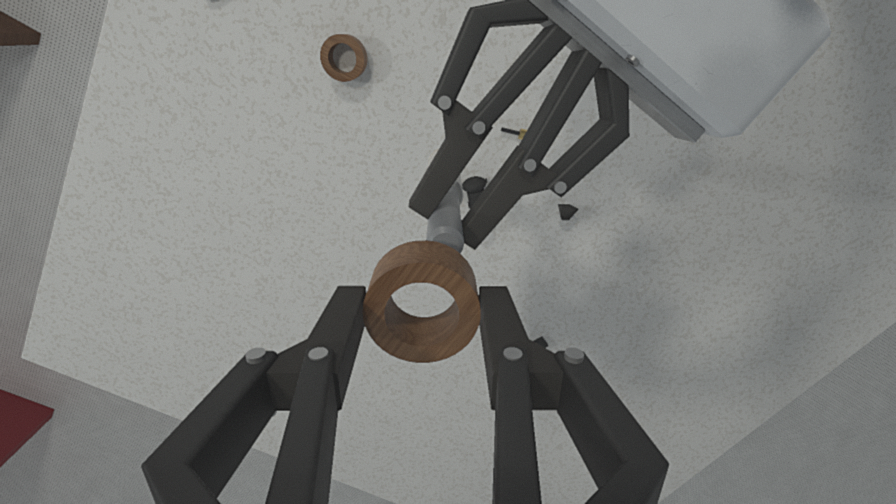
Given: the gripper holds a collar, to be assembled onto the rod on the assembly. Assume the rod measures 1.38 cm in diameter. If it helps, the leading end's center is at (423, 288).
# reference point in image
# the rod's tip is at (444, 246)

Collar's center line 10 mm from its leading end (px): (422, 303)
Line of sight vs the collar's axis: 29°
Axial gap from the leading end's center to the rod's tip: 8.4 mm
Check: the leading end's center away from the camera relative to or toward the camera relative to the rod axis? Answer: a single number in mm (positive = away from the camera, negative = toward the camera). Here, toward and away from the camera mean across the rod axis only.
+12.9
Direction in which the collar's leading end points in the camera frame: [-0.01, -0.41, 0.91]
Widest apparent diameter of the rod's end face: 28 px
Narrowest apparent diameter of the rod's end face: 26 px
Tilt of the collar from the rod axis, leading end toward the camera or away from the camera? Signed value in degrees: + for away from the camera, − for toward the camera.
0
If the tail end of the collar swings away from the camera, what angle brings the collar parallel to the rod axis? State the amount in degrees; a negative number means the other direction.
0
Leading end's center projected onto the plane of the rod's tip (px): (424, 277)
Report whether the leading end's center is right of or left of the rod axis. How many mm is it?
Left, 7.0 mm
